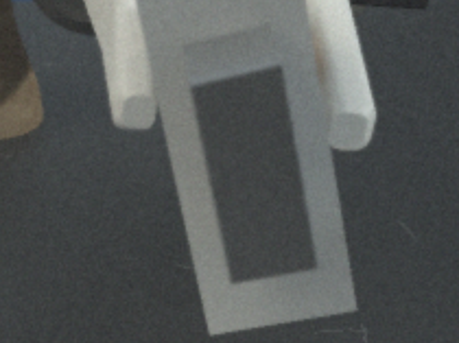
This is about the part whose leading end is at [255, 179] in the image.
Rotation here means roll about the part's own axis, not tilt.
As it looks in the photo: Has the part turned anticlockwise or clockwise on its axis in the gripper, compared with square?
anticlockwise

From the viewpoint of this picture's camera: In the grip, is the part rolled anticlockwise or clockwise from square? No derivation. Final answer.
anticlockwise

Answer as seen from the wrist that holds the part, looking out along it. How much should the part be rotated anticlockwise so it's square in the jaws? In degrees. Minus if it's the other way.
20
